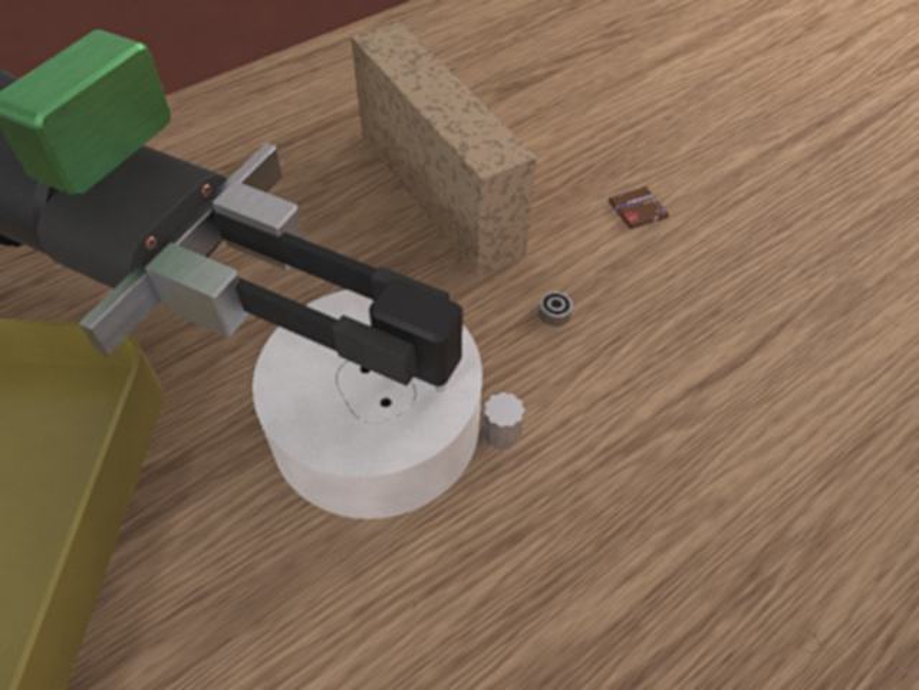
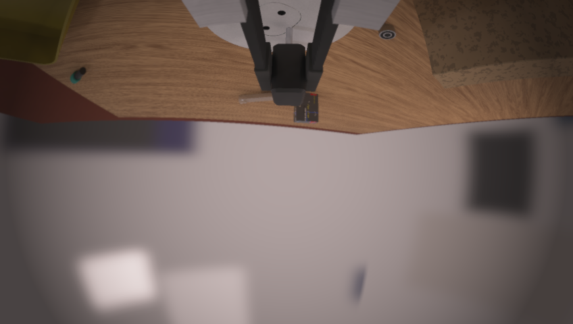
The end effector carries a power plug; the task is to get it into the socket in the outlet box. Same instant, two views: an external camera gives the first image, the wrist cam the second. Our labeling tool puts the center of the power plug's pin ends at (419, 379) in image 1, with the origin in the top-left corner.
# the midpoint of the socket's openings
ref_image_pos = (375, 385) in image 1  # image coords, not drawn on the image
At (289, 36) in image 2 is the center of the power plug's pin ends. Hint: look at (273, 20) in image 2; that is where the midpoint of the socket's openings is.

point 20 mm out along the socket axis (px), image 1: (371, 357)
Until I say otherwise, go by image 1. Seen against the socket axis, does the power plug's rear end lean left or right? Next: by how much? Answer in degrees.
0.0 degrees
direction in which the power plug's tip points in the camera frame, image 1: [-0.01, 0.59, 0.80]
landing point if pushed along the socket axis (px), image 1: (420, 382)
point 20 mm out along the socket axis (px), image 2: (272, 46)
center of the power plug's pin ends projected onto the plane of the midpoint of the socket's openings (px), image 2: (289, 34)
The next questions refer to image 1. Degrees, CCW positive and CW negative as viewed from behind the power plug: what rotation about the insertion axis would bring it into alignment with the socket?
-33.4°
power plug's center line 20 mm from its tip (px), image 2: (288, 60)
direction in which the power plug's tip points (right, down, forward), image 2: [0.02, -1.00, -0.01]
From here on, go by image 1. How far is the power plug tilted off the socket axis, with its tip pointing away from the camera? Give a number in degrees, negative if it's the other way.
0.0
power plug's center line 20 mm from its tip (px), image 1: (418, 351)
